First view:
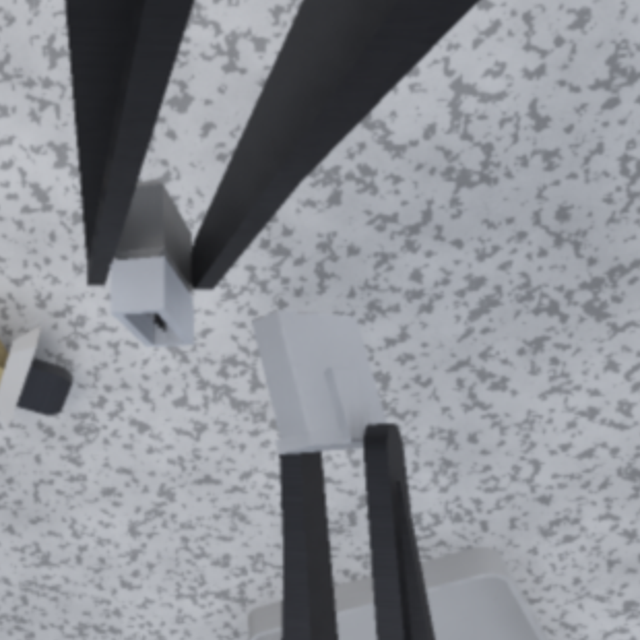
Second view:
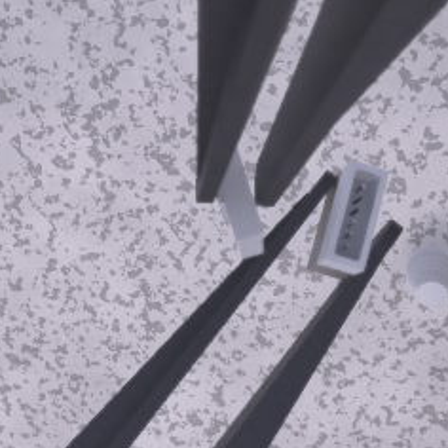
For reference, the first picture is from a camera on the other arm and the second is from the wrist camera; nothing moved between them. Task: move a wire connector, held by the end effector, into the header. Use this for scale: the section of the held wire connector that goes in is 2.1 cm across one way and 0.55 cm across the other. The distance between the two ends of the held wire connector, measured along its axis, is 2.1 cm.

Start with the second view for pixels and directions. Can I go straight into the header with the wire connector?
No. Swing the wire connector's tail end 9° right and 6° down in the image, pivoting on its leading end. Twist it 32° clockwise, as seen from its tail end. Move the wire connector 27.9 mm right. Then guide it straight in.

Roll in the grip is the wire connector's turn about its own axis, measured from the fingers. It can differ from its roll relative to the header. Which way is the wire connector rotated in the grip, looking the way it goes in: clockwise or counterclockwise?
counterclockwise

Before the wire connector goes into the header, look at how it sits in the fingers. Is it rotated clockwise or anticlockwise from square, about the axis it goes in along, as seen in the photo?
It's rotated anticlockwise from square.
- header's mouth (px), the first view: [154, 329]
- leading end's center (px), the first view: [305, 318]
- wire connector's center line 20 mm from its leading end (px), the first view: [339, 442]
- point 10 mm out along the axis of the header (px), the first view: [154, 384]
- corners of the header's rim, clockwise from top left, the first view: [122, 314], [156, 312], [183, 343], [152, 344]
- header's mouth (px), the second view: [357, 214]
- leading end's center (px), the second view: [240, 214]
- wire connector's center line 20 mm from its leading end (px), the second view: [234, 187]
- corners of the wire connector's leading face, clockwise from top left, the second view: [216, 176], [238, 170], [264, 252], [241, 259]
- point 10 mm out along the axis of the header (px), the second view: [369, 206]
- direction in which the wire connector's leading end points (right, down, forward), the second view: [0.16, 0.31, 0.94]
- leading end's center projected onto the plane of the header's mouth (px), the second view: [239, 215]
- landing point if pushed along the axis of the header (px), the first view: [304, 306]

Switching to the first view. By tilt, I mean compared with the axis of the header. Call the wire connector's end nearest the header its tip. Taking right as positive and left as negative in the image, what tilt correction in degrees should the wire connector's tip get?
11°
